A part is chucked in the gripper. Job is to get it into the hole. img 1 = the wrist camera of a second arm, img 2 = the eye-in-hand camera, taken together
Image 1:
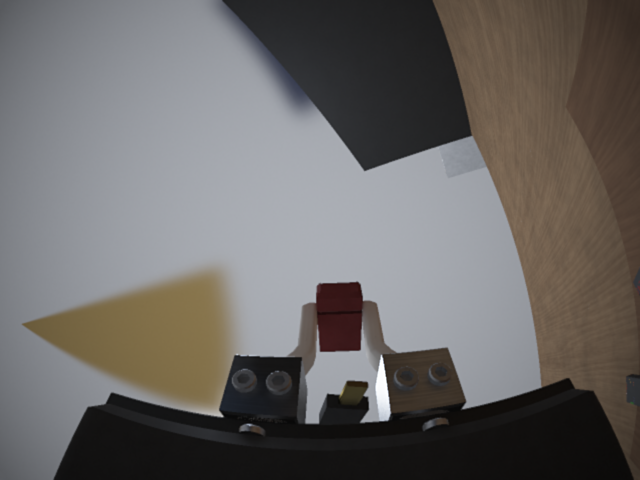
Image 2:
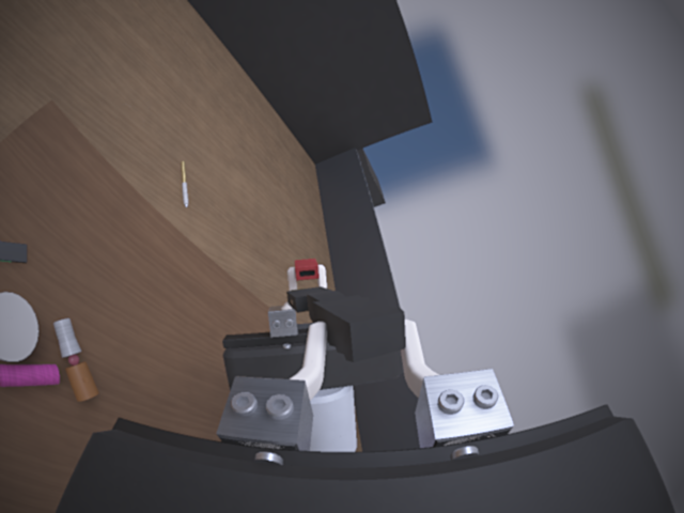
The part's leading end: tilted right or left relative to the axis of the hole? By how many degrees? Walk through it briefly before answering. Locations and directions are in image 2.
Leading end at [298, 291]
50 mm back along its center line: [326, 307]
If it were straight, that would be at [301, 328]
The difference has a component of 26.1 px right
At about 2.62 px/mm, that's 26.1 / 2.62 = 10.0 mm
Its tail end leans asin(10.0 / 50) = 12° that way, so its leading end points left
Answer: 12° left

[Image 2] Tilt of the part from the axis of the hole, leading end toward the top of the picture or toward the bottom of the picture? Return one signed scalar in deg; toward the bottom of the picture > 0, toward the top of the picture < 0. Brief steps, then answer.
Leading end at [298, 291]
50 mm back along its center line: [326, 307]
If it were straight, that would be at [301, 328]
The difference has a component of 18.4 px toward the top of the picture
At about 2.42 px/mm, that's 18.4 / 2.42 = 7.6 mm
Its tail end leans asin(7.6 / 50) = 9° that way, so its leading end points toward the bottom of the picture
Answer: 9

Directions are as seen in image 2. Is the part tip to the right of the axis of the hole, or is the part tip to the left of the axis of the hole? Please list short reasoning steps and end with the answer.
Leading end at [298, 291], hole at [307, 273]
Gap along the axis ≈ 16.2 mm
Pushed straight in, it lands at [297, 283]
Its miss has a component of 10.2 px left
Scale that way ≈ 1.7 px/mm
Offset = 10.2 / 1.7 = 6.0 mm
Answer: Left

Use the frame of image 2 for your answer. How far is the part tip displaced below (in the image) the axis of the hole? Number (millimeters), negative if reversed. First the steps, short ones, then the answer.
Leading end at [298, 291], hole at [307, 273]
Gap along the axis ≈ 16.2 mm
Pushed straight in, it lands at [297, 283]
Its miss has a component of 10.1 px toward the bottom of the picture
Scale that way ≈ 1.65 px/mm
Offset = 10.1 / 1.65 = 6.1 mm
Answer: 6.1
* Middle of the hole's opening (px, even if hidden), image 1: [340, 344]
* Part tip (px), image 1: [357, 383]
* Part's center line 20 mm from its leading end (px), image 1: [345, 406]
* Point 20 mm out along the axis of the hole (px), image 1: [340, 379]
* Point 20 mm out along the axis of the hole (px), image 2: [309, 282]
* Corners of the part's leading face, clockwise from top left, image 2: [290, 290], [305, 287], [305, 292], [290, 294]
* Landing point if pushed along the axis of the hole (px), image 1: [359, 354]

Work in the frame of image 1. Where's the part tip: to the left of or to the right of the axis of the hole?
Right

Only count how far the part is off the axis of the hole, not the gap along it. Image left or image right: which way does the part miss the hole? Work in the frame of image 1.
Image right
